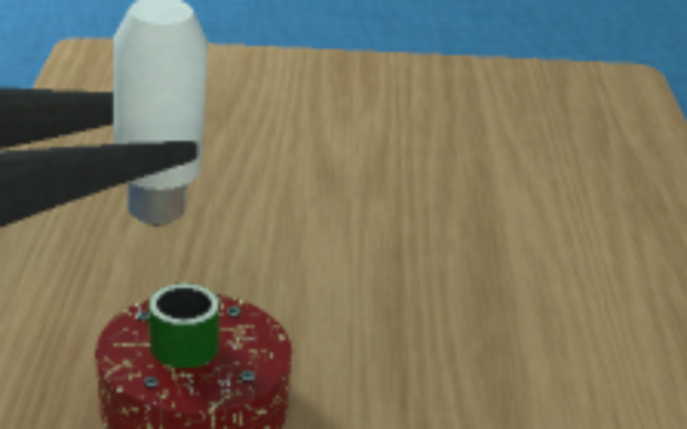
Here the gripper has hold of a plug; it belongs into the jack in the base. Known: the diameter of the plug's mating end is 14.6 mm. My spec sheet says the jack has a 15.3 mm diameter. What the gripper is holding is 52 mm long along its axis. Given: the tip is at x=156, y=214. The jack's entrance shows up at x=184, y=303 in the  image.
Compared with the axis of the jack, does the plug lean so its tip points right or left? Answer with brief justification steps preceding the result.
Tip at x=156, y=214
50 mm back along its center line: x=161, y=20
If it were straight, that would be at x=152, y=15
The difference has a component of 9.2 px right
At about 4.52 px/mm, that's 9.2 / 4.52 = 2.0 mm
Its tail end leans asin(2.0 / 50) = 2° that way, so its tip points left
So: Left
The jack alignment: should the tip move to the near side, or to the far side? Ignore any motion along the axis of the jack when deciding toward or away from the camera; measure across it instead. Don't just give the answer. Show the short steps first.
Tip at x=156, y=214, jack at x=184, y=303
Gap along the axis ≈ 29.7 mm
Pushed straight in, it lands at x=158, y=311
Its miss has a component of 7.1 px to the near side
Scale that way ≈ 2.11 px/mm
Offset = 7.1 / 2.11 = 3.4 mm
So: Far side
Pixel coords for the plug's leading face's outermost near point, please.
x=156, y=226
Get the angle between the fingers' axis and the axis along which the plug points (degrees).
90°
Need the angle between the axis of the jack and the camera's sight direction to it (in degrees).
55°
